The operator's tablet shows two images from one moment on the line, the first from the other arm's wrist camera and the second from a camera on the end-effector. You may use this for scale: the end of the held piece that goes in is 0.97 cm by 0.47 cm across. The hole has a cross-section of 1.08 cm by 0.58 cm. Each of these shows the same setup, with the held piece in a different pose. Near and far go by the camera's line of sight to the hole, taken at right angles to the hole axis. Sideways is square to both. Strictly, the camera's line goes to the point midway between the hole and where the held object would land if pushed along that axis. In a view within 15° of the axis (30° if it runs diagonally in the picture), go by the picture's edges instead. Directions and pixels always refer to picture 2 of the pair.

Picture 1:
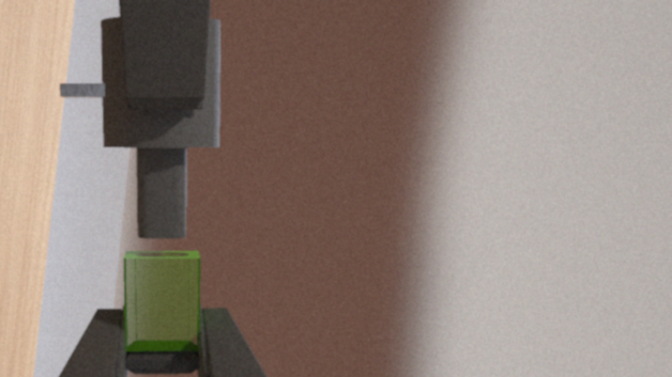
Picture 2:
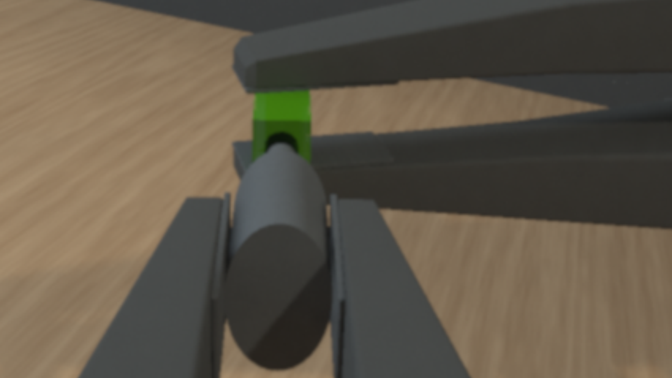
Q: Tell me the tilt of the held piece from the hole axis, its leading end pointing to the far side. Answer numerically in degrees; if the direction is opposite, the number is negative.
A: 0.0
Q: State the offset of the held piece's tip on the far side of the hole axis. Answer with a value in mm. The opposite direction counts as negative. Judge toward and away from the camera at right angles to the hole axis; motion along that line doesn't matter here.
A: 0.0
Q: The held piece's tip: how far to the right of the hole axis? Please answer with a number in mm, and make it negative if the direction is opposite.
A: 0.0
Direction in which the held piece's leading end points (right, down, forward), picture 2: [-0.03, -0.39, 0.92]

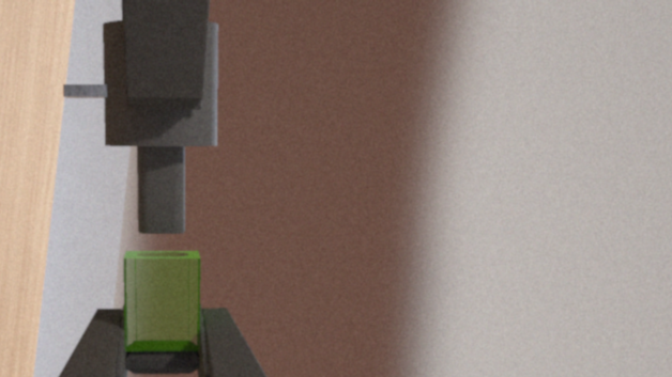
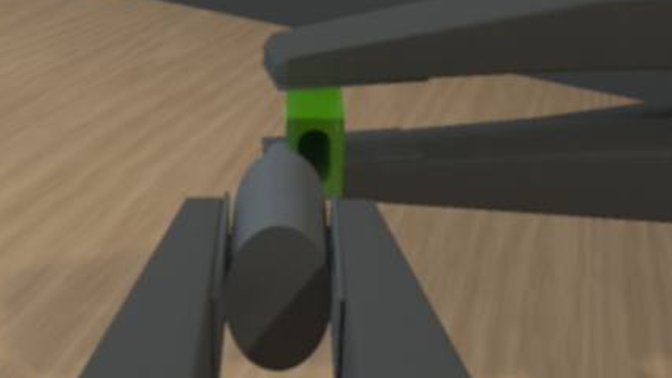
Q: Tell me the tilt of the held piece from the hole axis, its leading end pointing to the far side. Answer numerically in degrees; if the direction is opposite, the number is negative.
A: 0.0
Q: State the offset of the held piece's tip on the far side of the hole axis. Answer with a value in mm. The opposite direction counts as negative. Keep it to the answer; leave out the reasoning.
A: -0.1
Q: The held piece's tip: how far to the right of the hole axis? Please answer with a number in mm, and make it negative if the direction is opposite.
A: -5.6
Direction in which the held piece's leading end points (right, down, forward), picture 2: [-0.02, -0.40, 0.92]

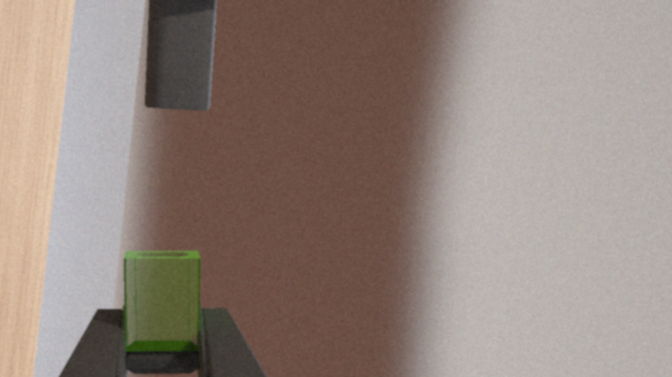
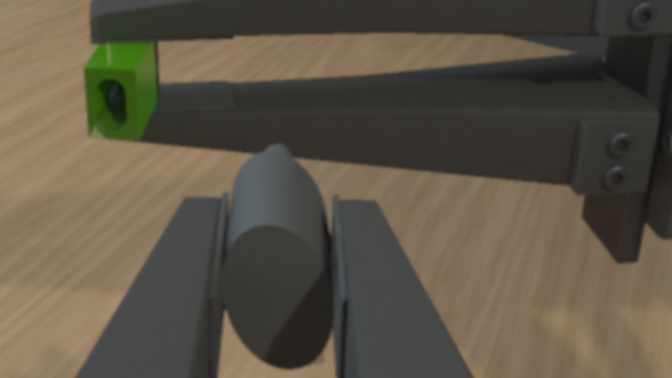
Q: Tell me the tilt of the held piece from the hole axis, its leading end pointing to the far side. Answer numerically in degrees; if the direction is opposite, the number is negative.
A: 4.5
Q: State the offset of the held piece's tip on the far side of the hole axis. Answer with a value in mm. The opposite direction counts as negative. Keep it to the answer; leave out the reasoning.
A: -13.6
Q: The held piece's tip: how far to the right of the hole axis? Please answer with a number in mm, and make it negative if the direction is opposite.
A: 32.1
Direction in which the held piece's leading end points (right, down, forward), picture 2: [-0.03, -0.39, 0.92]

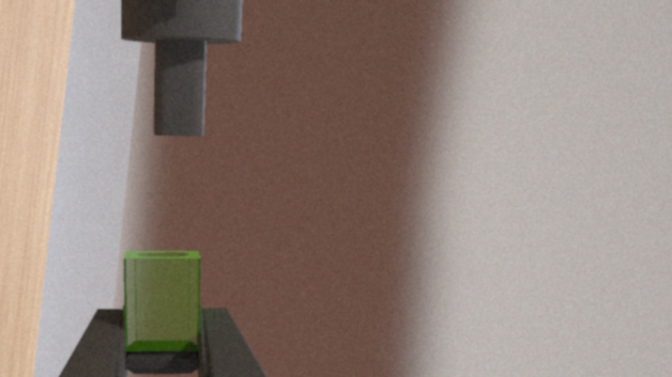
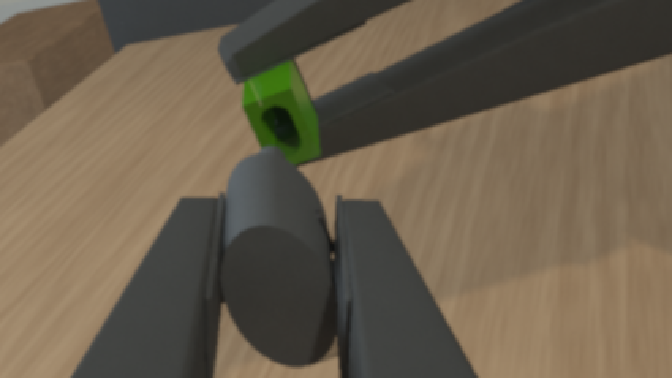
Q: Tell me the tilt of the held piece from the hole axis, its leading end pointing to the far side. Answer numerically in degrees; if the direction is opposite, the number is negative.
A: 1.8
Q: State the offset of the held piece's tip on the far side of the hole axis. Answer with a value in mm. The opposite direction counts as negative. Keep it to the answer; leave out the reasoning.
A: -3.2
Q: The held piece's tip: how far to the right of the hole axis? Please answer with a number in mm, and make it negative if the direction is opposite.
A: -1.0
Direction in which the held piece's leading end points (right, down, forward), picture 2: [-0.05, -0.38, 0.92]

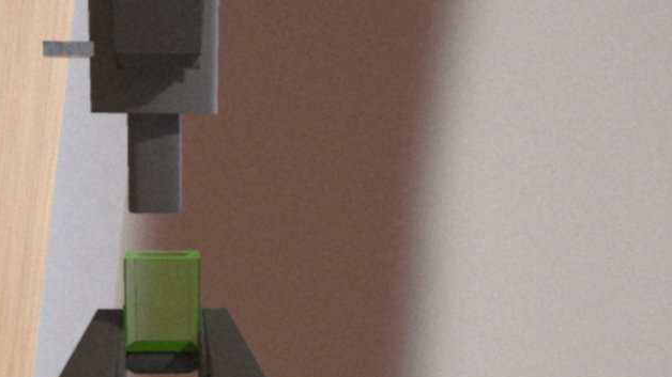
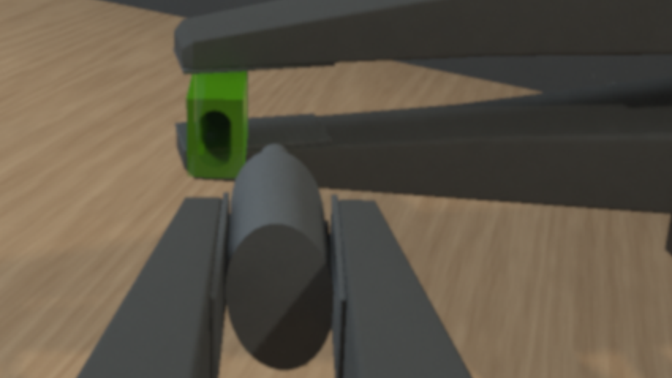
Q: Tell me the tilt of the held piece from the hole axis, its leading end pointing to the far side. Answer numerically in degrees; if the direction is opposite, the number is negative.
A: 0.3
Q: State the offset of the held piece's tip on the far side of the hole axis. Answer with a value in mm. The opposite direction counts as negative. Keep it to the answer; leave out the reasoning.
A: 0.4
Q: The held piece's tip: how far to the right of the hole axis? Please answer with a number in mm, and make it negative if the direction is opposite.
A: 10.8
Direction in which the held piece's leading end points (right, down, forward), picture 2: [-0.05, -0.38, 0.92]

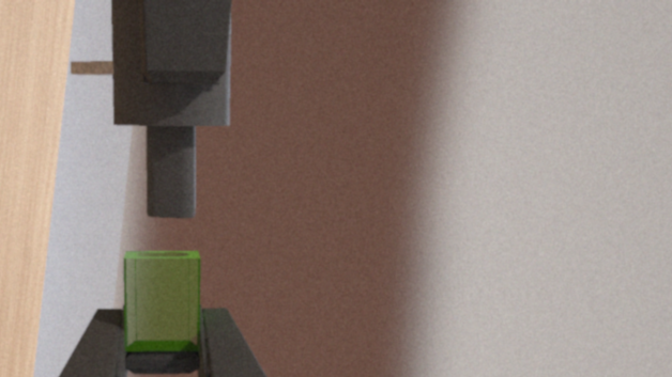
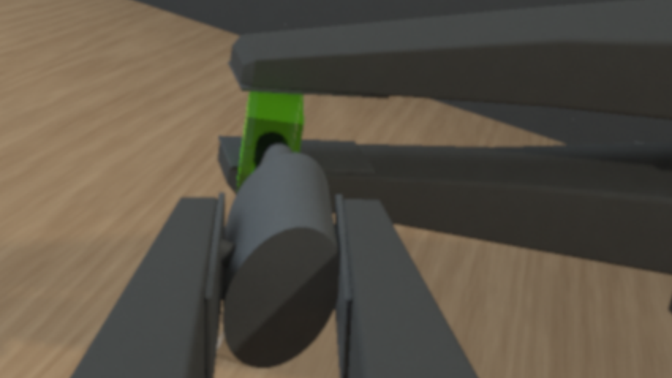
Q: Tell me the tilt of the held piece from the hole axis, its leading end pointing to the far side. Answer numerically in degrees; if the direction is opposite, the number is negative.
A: -0.2
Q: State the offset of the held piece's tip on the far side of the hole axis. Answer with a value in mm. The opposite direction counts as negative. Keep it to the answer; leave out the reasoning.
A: -1.8
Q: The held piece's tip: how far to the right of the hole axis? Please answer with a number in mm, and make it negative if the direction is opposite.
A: 0.7
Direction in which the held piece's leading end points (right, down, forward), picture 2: [-0.07, -0.39, 0.92]
